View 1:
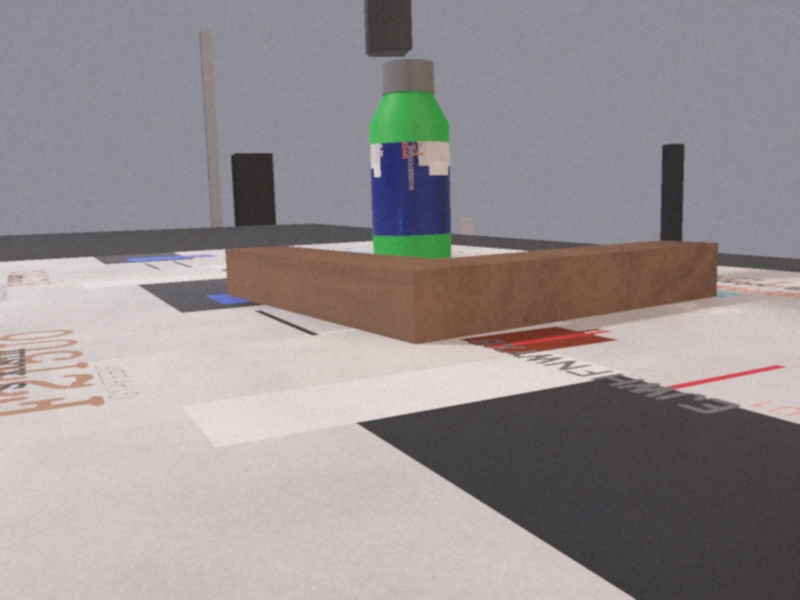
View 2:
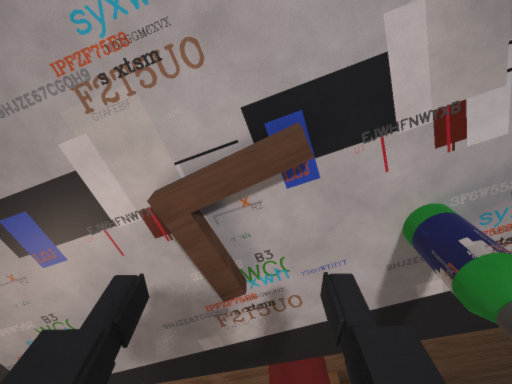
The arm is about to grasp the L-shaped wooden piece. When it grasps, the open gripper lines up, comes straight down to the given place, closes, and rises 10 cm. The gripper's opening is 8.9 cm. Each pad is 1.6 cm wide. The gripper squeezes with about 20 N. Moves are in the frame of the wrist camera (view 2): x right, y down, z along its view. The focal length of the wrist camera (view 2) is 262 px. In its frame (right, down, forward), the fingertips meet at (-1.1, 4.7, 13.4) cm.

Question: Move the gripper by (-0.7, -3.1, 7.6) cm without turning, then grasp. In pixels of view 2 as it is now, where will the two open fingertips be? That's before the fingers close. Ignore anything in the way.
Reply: (177, 212) and (288, 211)

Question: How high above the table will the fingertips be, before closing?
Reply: 0.6 cm

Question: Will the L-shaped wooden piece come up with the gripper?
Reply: No

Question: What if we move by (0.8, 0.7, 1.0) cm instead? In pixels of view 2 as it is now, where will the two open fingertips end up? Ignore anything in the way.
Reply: (168, 291) and (330, 290)

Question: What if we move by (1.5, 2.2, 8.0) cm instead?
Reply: (205, 276) and (314, 276)

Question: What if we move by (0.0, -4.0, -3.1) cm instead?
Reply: (114, 211) and (341, 210)

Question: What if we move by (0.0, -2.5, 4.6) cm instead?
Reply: (175, 224) and (304, 223)

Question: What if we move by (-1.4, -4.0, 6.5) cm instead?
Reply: (164, 201) and (281, 200)

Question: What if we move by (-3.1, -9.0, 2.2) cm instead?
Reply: (110, 119) and (260, 119)

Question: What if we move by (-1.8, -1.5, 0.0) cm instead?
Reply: (111, 255) and (286, 253)

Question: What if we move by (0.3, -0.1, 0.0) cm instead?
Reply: (152, 283) and (327, 282)
